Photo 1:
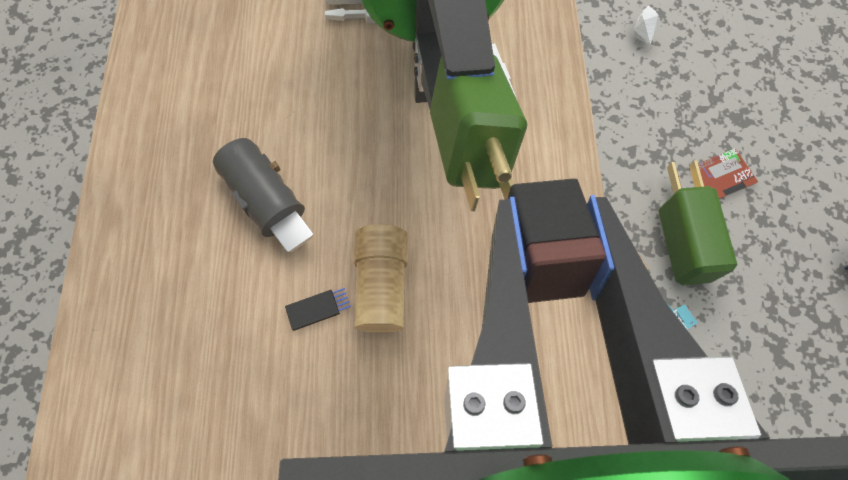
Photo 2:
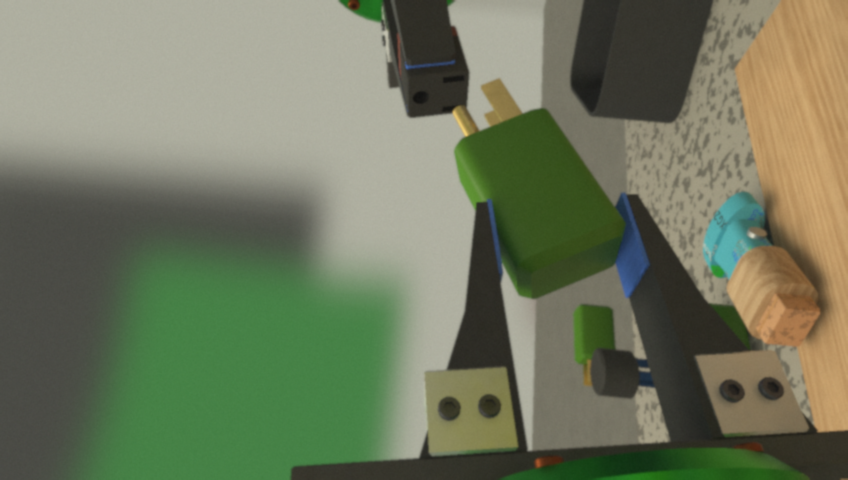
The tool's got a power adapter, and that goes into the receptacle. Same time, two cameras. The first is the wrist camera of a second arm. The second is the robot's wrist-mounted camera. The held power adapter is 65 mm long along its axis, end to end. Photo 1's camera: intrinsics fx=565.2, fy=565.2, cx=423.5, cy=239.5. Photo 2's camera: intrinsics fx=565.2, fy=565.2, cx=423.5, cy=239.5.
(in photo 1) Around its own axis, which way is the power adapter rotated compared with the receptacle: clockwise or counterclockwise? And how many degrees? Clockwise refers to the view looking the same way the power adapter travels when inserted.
Counterclockwise, 10.3 deg

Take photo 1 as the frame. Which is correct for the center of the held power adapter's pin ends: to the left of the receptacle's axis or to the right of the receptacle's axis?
Left

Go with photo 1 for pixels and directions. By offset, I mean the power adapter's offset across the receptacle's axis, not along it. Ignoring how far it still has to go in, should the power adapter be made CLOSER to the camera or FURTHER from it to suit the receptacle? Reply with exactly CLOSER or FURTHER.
CLOSER

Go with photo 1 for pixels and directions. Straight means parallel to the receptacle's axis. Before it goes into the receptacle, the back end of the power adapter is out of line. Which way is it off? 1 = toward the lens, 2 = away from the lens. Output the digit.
2

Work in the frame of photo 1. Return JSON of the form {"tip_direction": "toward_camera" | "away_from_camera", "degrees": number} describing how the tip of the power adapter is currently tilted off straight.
{"tip_direction": "toward_camera", "degrees": 10.6}
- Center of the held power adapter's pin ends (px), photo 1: [499, 192]
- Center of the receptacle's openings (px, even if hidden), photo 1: [537, 204]
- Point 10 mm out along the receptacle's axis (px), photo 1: [529, 176]
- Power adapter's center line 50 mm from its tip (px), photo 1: [469, 105]
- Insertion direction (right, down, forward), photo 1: [0.13, 0.82, -0.55]
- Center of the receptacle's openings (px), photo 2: [438, 95]
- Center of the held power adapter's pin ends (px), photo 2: [476, 103]
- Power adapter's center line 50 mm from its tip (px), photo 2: [548, 224]
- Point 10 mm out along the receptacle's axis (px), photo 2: [443, 116]
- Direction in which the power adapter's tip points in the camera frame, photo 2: [-0.34, -0.78, 0.53]
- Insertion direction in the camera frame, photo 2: [-0.15, -0.82, 0.56]
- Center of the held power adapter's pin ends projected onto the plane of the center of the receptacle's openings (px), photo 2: [468, 76]
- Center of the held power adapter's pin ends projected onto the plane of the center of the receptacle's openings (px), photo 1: [508, 227]
